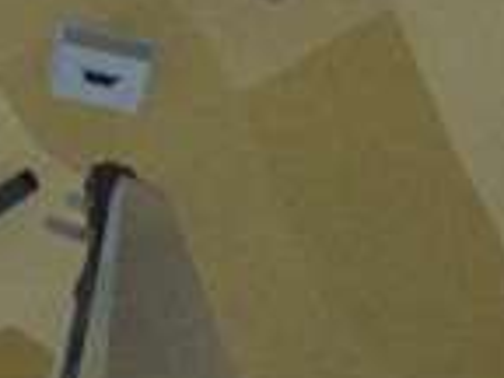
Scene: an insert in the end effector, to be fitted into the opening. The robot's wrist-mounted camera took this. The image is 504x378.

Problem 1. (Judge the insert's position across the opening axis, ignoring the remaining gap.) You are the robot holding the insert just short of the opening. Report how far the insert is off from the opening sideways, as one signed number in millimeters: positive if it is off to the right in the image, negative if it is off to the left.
+4.7 mm
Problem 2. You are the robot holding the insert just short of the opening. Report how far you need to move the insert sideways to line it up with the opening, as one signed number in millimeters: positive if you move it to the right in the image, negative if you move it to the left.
-4.7 mm
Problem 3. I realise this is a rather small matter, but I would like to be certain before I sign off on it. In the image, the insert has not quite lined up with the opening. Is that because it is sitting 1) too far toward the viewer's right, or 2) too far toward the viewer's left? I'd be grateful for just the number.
1
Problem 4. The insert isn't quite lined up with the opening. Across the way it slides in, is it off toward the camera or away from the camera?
away
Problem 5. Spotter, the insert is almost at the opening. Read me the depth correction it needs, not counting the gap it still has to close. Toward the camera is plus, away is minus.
+3.1 mm
